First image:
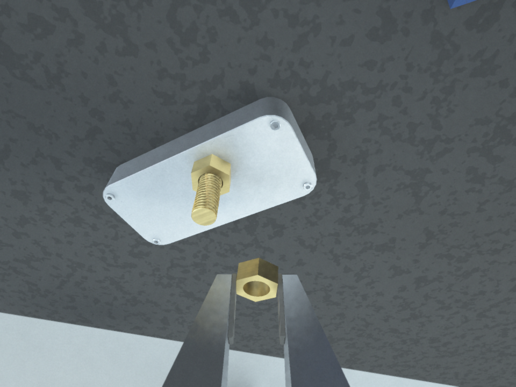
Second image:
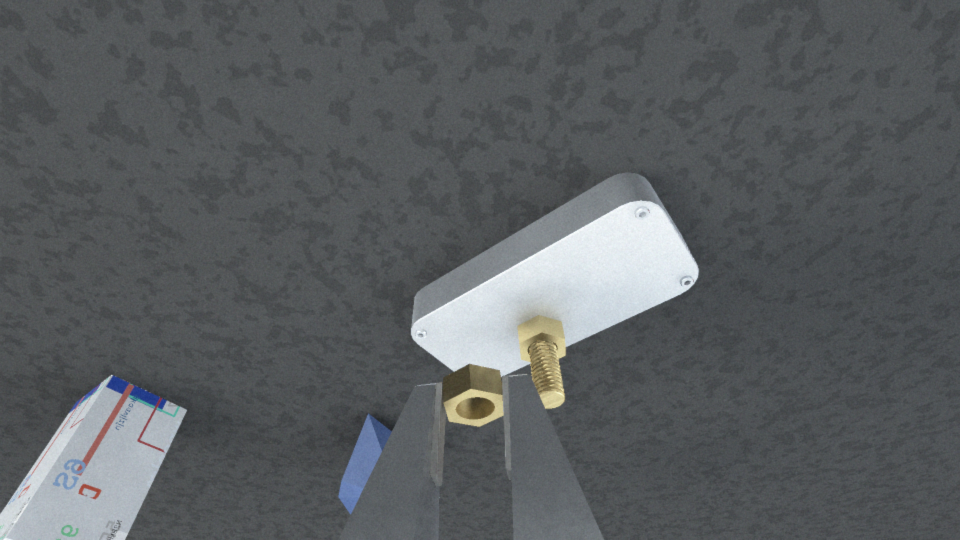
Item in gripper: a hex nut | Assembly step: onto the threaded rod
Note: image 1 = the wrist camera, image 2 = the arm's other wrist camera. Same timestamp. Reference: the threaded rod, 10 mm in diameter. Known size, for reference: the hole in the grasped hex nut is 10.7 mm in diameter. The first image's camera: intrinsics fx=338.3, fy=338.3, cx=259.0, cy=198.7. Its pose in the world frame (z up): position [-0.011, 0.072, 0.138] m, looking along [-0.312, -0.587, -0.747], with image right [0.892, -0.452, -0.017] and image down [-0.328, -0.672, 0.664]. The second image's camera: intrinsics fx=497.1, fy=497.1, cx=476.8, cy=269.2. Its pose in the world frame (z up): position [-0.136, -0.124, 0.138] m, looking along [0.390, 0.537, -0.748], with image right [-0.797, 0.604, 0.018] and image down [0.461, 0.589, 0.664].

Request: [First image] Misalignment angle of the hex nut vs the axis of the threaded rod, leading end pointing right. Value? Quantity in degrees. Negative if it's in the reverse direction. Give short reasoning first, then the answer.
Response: Leading end at [257, 271]
10 mm back along its center line: [256, 292]
If it were straight, that would be at [257, 292]
The difference has a component of 1.2 px left
At about 2.55 px/mm, that's 1.2 / 2.55 = 0.5 mm
Its tail end leans asin(0.5 / 10) = 3° that way, so its leading end points right
Final answer: +3
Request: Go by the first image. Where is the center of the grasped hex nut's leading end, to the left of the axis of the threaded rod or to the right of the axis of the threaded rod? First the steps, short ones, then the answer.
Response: Leading end at [257, 271], threaded rod at [203, 217]
Gap along the axis ≈ 6.9 mm
Pushed straight on, it lands at [258, 257]
Its miss has a component of 58.2 px right
Scale that way ≈ 2.48 px/mm
Offset = 58.2 / 2.48 = 23.5 mm
Final answer: Right
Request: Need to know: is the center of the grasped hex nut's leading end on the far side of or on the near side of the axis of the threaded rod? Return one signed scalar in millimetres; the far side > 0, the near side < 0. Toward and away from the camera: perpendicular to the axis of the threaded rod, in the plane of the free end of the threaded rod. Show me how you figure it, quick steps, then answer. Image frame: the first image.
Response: The first image: leading end at [257, 271], threaded rod at [203, 217]
The second image: leading end at [473, 382], threaded rod at [550, 400]
Let g be the gap along the axis, d the offset away from the first image's camera, and s the offset to the right in the first image
s ≈ 23.5 mm
In the first image it looks 17.7 mm out along the axis: 0.72 g + 0.69 d - 0.09 s = 17.7
In the second image it looks -7.3 mm out along the axis: 0.84 g - 0.54 d - 0.07 s = -7.3
Solving: g = 7.0 mm, d = 21.4 mm
Final answer: +21.4
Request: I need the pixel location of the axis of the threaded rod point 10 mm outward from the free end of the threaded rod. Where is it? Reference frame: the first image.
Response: [199, 237]
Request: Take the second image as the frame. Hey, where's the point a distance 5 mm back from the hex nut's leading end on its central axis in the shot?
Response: [474, 397]
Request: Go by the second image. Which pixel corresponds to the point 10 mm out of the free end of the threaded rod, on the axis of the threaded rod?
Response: [554, 428]
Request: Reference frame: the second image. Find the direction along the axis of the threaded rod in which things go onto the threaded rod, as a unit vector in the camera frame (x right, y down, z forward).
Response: [-0.02, -0.66, 0.75]
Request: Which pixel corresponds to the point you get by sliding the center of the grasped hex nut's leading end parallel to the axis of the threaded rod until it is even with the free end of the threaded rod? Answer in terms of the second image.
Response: [473, 363]
